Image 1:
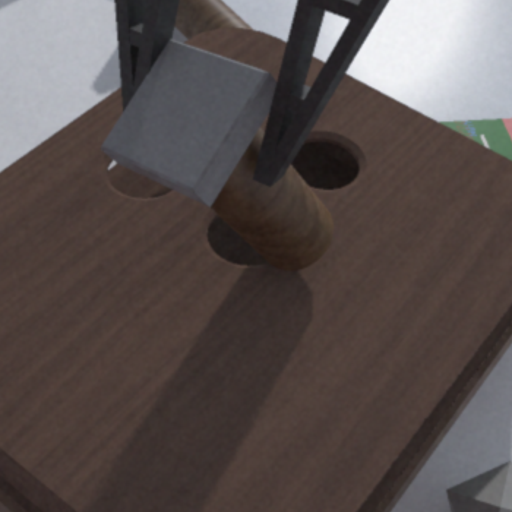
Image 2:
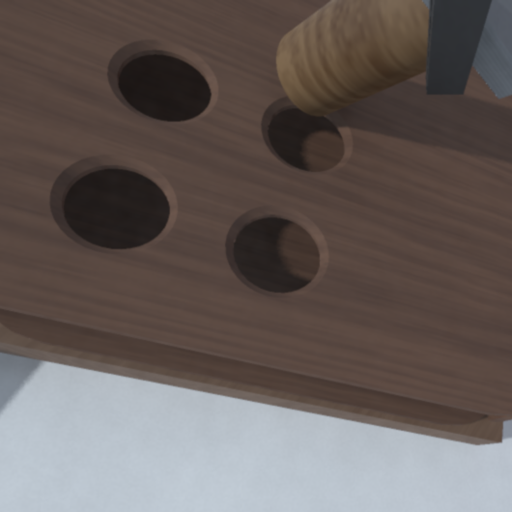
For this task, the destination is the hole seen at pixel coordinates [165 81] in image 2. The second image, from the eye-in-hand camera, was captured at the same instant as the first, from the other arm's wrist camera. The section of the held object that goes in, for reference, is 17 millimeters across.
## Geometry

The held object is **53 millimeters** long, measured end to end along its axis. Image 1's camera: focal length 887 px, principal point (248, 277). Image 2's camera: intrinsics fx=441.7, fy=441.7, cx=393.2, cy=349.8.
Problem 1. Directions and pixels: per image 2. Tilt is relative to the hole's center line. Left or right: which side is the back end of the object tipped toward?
Right
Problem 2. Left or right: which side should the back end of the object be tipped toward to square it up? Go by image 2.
Left
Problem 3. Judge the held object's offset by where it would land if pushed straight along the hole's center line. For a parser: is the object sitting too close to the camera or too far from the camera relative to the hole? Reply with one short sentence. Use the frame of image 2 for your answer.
It is too far from the camera.
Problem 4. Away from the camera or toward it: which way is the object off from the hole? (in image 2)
away
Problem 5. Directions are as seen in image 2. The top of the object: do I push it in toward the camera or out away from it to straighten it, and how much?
Out away from the camera, 22 degrees
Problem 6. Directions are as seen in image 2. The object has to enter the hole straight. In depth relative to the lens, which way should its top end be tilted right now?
Away from the lens
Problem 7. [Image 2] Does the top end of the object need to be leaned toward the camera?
No
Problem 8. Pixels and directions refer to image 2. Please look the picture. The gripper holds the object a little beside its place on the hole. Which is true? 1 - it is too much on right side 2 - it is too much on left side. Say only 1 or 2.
1
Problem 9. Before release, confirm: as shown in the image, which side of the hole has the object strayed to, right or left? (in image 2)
Right
